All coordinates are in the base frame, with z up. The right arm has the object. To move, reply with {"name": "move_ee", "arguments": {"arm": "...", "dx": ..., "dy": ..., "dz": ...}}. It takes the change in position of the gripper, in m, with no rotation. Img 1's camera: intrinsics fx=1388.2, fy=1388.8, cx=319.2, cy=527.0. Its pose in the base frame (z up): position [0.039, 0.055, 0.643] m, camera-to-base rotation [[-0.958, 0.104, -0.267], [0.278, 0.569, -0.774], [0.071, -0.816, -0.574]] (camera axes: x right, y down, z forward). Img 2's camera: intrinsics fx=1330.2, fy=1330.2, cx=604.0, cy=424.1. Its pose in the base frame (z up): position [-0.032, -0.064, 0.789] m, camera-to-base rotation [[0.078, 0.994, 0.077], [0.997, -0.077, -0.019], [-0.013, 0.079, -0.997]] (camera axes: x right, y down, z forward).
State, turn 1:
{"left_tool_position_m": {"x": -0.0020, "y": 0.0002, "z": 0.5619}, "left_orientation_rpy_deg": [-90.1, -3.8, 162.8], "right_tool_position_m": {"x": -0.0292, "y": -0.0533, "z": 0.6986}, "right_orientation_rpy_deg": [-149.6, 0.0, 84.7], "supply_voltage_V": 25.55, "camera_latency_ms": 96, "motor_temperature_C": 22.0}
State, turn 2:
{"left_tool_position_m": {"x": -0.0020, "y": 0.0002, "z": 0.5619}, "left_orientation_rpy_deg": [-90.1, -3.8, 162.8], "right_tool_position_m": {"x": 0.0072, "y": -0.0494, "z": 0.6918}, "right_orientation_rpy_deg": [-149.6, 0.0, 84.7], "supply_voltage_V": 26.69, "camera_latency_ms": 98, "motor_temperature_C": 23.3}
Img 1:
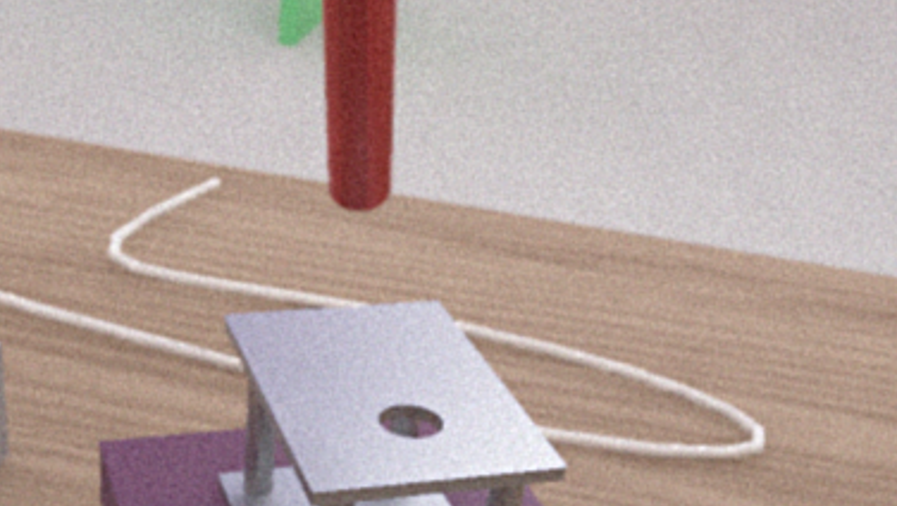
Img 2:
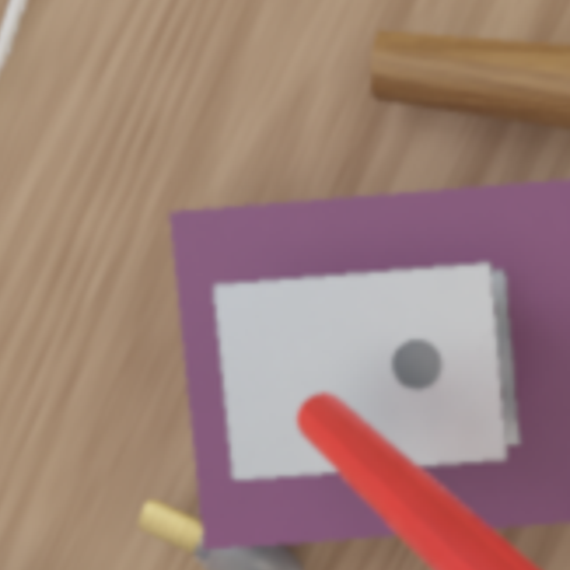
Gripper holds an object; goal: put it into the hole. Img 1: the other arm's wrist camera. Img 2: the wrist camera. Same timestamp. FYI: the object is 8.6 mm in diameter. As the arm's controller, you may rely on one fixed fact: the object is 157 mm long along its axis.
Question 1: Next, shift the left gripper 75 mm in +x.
{"name": "move_ee", "arguments": {"arm": "left", "dx": 0.0750, "dy": 0.0000, "dz": 0.0000}}
